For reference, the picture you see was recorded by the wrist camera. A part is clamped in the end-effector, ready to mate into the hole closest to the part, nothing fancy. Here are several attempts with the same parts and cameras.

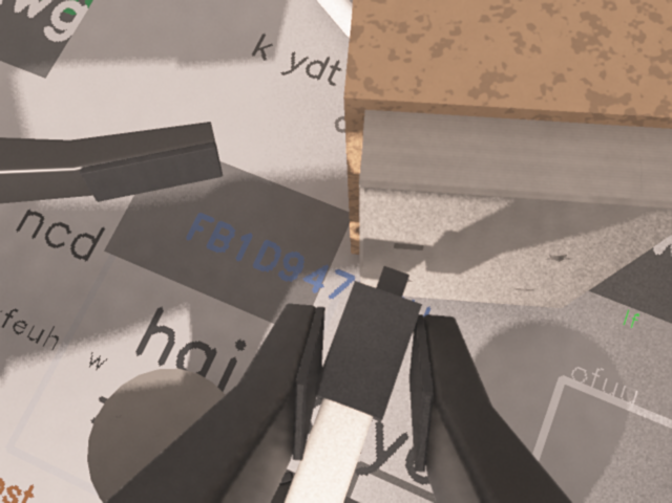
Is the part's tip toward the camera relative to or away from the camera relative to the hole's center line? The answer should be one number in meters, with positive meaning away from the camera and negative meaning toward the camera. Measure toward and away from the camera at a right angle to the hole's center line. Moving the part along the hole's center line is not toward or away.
-0.0042
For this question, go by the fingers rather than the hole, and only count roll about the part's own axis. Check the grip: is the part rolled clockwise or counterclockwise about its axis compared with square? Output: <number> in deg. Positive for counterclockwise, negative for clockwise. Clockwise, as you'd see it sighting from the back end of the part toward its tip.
0
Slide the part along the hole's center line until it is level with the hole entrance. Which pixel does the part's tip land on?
(398, 238)

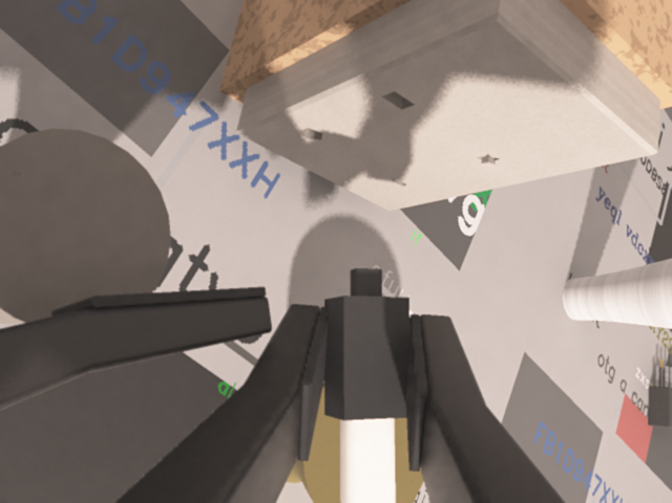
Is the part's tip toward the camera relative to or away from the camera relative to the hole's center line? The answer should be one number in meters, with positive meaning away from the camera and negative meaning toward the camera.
0.0012
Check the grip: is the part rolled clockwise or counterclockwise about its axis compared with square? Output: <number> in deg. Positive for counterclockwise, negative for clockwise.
-24
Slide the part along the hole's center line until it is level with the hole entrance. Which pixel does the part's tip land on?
(395, 103)

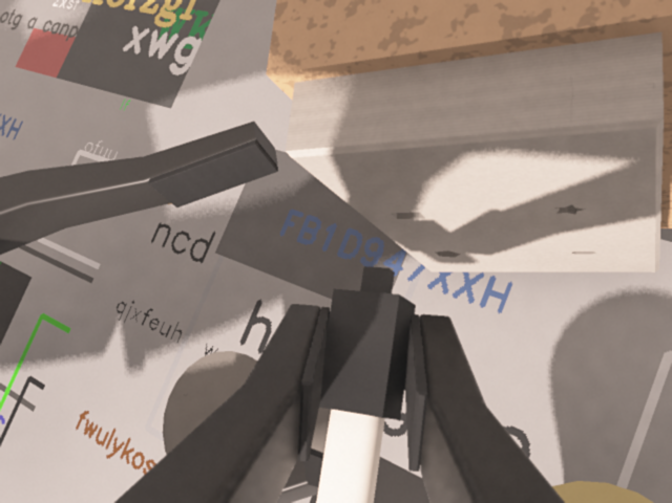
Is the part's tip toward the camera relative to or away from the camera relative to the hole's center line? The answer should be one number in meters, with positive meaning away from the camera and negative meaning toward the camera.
-0.0003
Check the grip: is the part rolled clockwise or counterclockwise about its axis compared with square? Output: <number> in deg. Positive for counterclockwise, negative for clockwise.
22
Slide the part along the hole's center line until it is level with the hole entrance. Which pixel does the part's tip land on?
(384, 213)

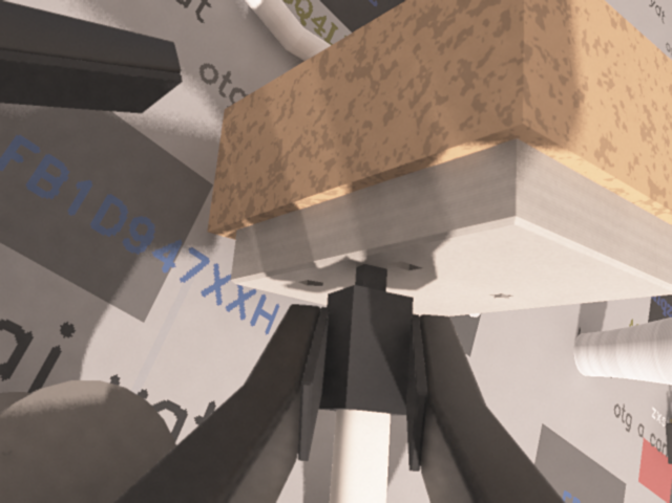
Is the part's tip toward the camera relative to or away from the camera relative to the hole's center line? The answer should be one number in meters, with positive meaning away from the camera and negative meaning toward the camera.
0.0018
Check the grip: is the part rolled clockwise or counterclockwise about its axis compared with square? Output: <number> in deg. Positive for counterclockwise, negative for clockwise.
-31
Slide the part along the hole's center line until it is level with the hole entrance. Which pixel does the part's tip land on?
(371, 266)

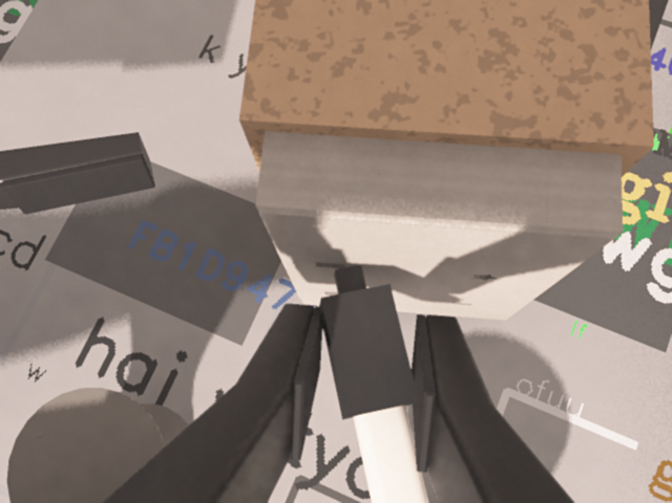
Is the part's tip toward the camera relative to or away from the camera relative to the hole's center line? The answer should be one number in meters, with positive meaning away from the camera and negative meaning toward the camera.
-0.0020
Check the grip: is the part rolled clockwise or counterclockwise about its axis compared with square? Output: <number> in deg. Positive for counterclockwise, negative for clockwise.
-6
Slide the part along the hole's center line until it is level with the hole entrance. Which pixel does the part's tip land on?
(347, 264)

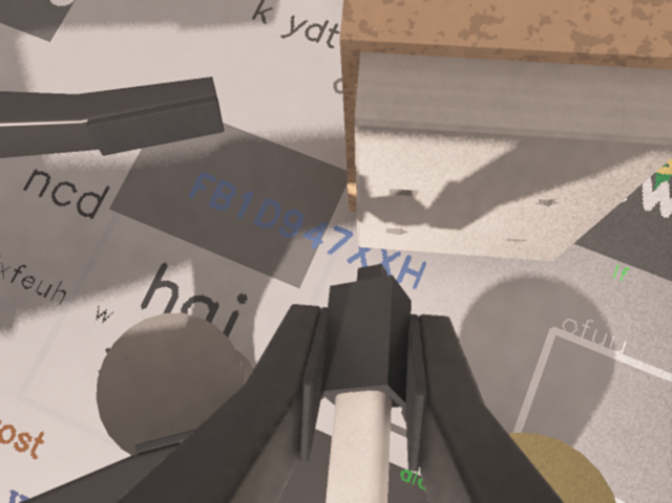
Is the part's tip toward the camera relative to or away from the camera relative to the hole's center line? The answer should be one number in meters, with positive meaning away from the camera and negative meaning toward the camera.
-0.0026
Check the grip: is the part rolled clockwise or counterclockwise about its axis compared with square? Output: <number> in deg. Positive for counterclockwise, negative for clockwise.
26
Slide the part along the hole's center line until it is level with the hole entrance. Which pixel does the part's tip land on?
(378, 185)

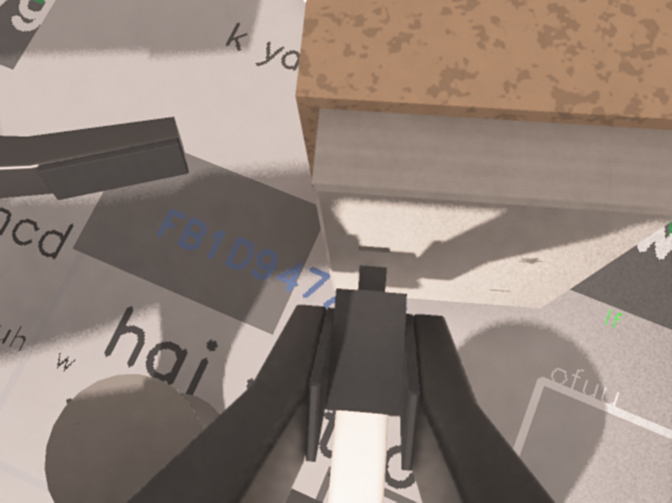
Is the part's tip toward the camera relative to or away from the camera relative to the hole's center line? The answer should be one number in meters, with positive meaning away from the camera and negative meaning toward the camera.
0.0000
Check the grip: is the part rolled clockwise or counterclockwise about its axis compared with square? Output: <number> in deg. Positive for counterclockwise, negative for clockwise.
0
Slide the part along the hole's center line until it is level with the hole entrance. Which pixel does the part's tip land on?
(374, 249)

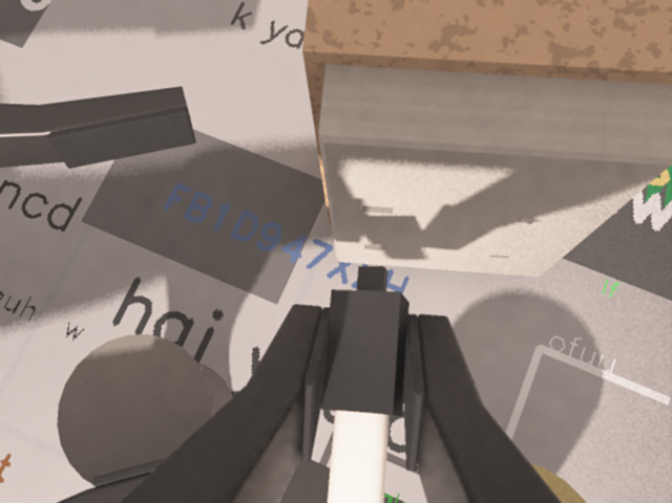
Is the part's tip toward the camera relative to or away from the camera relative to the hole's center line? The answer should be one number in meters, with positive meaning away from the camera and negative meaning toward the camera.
-0.0017
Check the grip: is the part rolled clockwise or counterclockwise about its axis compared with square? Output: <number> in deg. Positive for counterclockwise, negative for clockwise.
13
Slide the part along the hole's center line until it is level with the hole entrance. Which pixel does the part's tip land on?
(377, 206)
